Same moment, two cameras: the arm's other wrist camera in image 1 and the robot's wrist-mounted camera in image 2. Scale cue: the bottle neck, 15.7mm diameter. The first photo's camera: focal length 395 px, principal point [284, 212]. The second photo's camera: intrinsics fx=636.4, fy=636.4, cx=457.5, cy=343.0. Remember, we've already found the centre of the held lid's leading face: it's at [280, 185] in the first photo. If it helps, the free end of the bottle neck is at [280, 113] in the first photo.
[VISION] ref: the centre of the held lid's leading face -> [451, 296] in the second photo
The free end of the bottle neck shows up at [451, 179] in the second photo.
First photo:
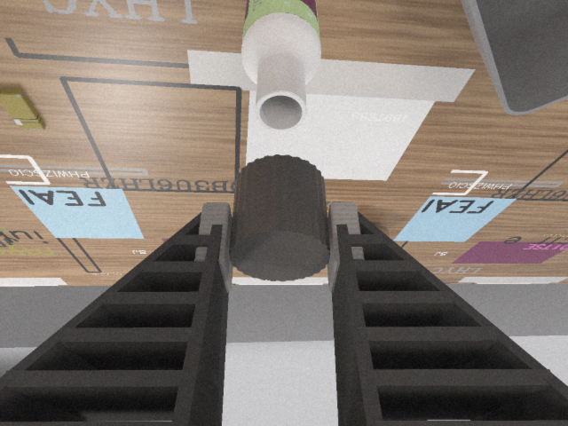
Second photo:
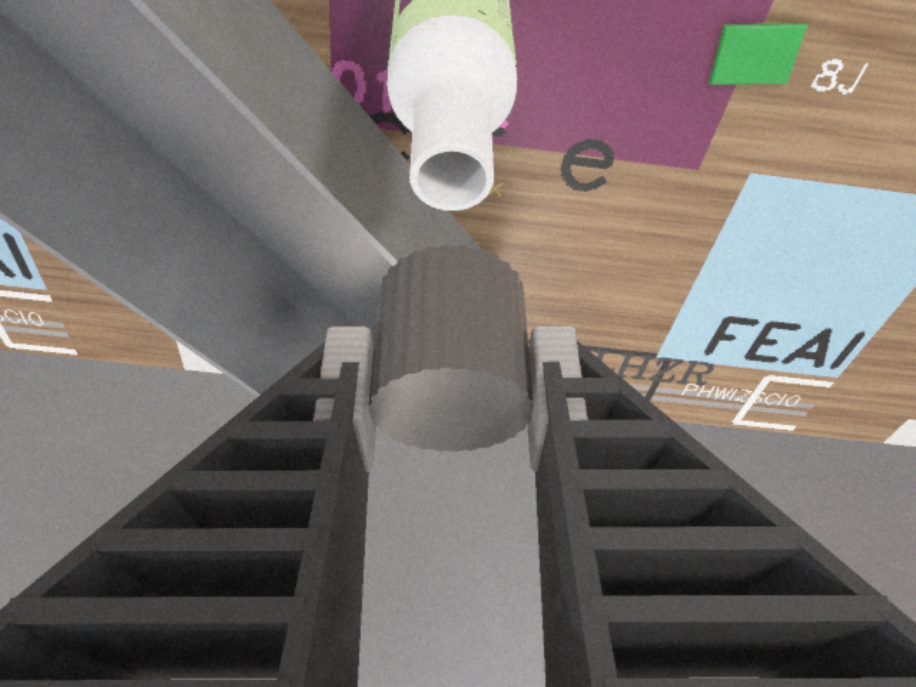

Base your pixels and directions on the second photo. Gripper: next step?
It's lined up and straight, so push it straight on.
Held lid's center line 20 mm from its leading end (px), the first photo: [279, 253]
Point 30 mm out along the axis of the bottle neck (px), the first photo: [280, 189]
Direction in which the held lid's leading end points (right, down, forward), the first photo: [0.00, -0.81, 0.59]
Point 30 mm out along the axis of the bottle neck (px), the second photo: [451, 305]
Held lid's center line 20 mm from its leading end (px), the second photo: [451, 405]
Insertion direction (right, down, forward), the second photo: [0.00, -0.81, 0.59]
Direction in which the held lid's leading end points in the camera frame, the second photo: [0.00, -0.81, 0.59]
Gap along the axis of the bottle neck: 0.028 m
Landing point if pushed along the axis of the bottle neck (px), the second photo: [452, 178]
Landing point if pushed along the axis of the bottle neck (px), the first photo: [280, 114]

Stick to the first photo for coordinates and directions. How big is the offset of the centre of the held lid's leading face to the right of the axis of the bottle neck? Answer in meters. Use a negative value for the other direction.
0.000
